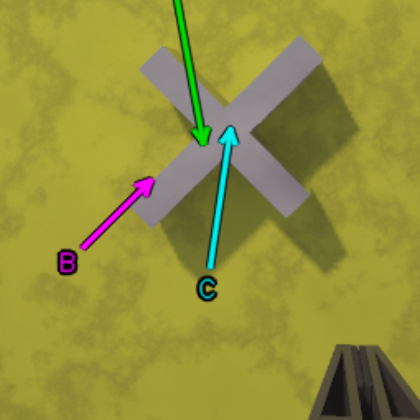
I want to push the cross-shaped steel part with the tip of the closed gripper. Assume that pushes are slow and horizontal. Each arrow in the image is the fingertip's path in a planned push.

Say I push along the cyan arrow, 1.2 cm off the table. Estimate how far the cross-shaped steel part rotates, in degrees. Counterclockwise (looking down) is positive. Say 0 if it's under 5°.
0

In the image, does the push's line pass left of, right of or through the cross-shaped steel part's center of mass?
Through it

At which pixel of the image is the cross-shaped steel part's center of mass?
(229, 130)
